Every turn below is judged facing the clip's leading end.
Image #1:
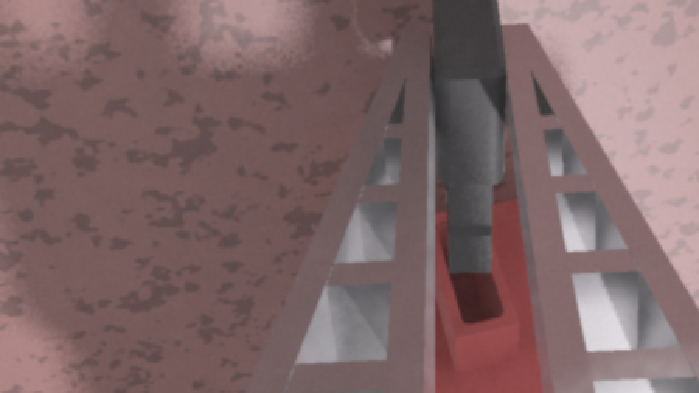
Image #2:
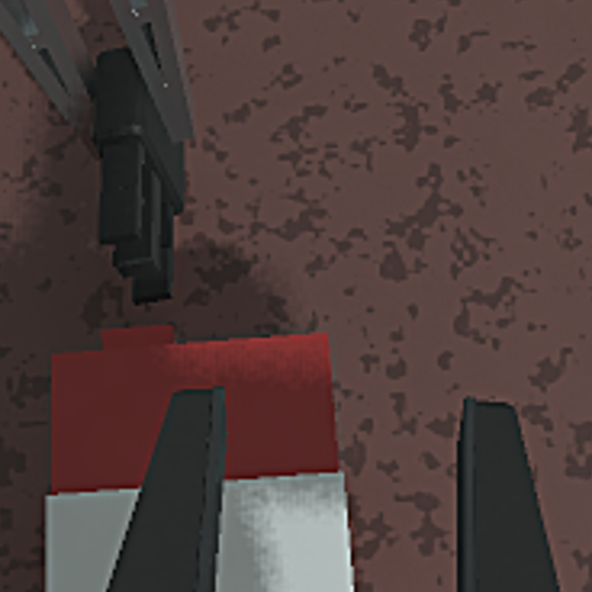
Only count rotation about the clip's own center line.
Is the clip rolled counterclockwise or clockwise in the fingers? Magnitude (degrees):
0°
